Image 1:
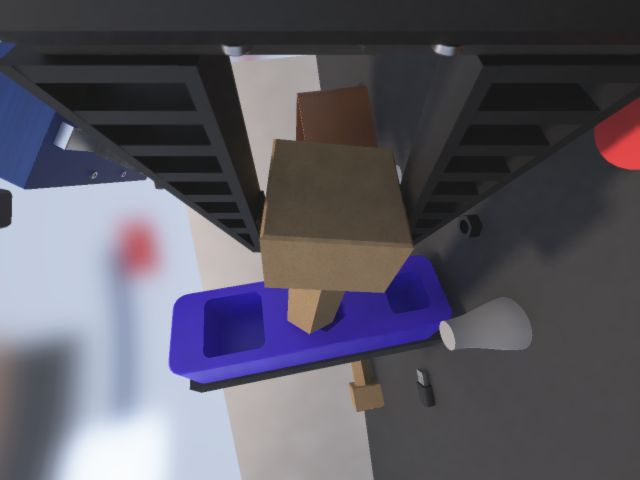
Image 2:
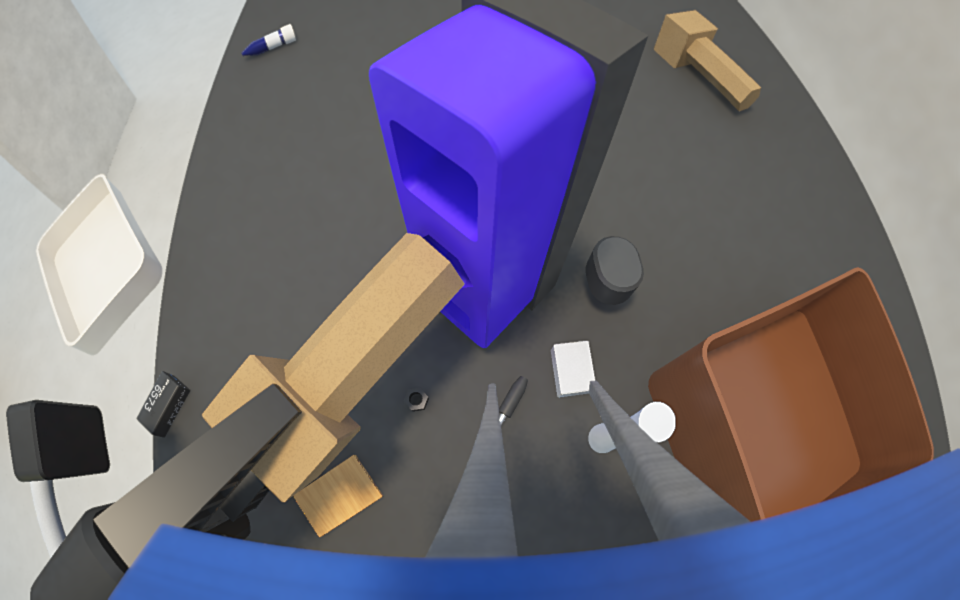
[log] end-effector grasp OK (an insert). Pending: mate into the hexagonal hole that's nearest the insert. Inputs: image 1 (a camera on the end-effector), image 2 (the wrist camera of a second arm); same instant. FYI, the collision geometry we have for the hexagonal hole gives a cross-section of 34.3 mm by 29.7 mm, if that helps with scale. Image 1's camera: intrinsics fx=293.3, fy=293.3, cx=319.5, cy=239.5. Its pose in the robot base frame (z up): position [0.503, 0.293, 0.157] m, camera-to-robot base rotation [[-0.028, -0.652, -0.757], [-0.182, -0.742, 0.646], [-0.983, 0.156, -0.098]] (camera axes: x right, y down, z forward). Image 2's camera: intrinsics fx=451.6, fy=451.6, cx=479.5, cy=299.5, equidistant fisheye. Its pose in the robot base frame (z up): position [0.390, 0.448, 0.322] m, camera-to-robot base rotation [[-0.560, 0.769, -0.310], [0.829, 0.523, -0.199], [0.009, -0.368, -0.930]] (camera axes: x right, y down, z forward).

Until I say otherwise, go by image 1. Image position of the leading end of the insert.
(310, 308)
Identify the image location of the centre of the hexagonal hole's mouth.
(322, 306)
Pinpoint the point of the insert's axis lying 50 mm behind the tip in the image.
(318, 272)
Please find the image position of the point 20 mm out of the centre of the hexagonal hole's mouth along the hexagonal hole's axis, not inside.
(322, 295)
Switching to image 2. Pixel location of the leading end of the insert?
(435, 258)
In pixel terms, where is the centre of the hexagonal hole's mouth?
(445, 262)
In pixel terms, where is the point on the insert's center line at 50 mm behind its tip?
(354, 345)
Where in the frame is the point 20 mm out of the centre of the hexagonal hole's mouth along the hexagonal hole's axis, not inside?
(412, 293)
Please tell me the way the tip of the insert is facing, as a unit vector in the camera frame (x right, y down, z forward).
[0.66, -0.73, 0.17]
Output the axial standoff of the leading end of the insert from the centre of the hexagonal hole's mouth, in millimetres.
3.9 mm
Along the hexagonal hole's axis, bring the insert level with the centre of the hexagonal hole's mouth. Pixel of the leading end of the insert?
(441, 252)
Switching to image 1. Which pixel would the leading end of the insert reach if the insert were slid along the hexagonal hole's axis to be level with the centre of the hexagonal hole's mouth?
(310, 310)
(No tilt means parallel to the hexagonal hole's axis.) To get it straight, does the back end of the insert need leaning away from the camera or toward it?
Toward the camera
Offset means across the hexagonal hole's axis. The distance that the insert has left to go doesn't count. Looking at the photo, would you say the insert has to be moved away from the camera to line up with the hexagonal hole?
Yes
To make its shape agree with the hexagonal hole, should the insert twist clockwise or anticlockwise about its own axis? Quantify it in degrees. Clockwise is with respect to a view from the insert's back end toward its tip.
anticlockwise, 11°
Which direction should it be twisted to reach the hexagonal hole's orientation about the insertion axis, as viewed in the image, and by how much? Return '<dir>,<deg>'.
counterclockwise,11
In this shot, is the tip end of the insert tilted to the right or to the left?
It's tilted to the left.
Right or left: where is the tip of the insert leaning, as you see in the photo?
left
